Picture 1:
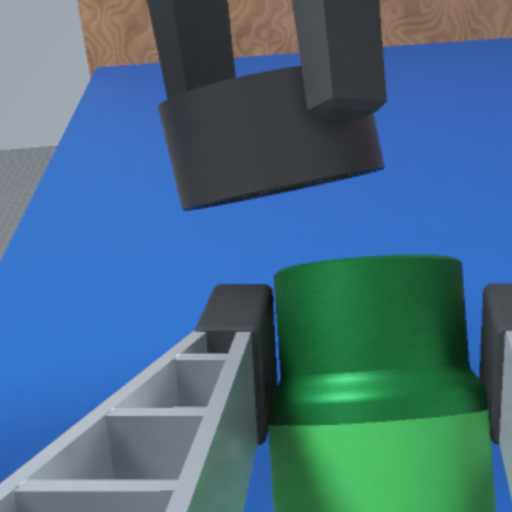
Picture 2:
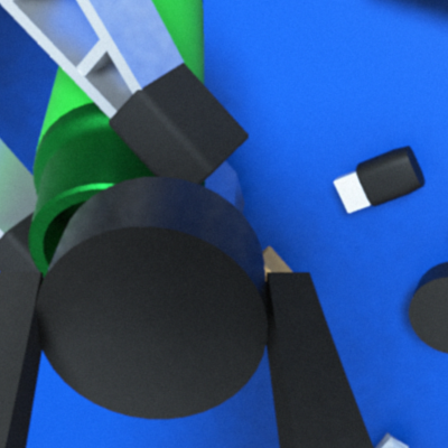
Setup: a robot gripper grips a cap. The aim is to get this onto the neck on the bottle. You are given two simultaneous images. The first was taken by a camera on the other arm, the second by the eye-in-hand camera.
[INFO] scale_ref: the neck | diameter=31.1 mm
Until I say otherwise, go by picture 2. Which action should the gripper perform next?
Swing the cap's rear end 4 degrees right and 12 degrees farther from the camera, pivoting on its leading end. Move the cap 9.2 mm left and 9.6 mm farther from the camera. Then push it straight on.
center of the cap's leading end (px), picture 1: x=284, y=190
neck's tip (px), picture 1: x=367, y=266
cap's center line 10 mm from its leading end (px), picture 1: x=271, y=131
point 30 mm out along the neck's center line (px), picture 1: x=355, y=88
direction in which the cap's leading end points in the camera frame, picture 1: [0.21, 0.97, 0.14]
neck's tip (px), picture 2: x=110, y=251
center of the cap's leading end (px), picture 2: x=160, y=271
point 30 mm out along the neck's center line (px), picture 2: x=94, y=376
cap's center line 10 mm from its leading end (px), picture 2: x=154, y=303
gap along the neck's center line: 14.2 mm
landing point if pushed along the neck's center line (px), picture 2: x=163, y=217
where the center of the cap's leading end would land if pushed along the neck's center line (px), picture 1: x=290, y=274
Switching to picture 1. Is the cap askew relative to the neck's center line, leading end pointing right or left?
right
